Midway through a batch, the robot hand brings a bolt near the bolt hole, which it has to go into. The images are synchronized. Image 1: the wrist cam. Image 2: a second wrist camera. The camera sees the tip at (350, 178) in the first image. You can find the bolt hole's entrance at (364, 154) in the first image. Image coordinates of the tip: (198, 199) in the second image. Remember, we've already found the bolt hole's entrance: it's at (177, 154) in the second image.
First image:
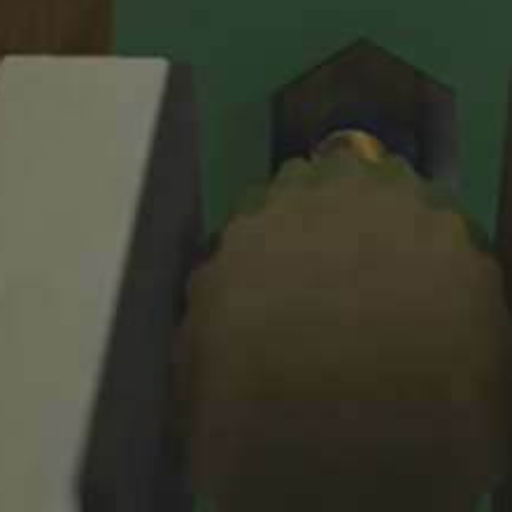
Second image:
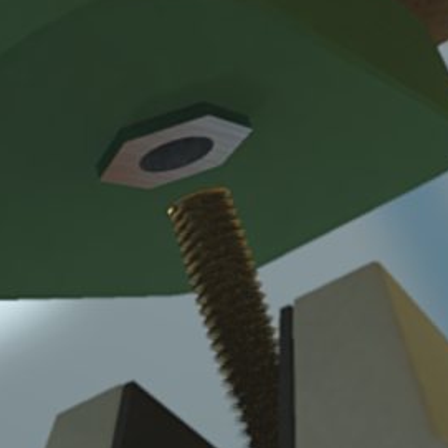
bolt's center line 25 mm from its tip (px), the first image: (347, 342)
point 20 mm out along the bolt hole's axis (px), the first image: (367, 271)
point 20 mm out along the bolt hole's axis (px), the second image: (242, 377)
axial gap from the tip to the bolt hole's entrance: 4.9 mm
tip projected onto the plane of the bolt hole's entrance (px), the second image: (184, 150)
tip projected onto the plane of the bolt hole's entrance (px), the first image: (351, 155)
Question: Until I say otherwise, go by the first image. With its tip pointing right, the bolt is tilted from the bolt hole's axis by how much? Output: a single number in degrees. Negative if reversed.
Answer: 0
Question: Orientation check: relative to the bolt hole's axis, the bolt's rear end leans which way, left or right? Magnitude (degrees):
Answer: 0°
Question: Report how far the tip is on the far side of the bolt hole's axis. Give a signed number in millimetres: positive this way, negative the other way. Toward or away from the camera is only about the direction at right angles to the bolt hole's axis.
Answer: 0.0
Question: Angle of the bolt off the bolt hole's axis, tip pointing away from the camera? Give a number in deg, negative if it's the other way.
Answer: 2
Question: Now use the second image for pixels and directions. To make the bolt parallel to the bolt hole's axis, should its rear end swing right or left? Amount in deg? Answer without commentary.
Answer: left, 1°
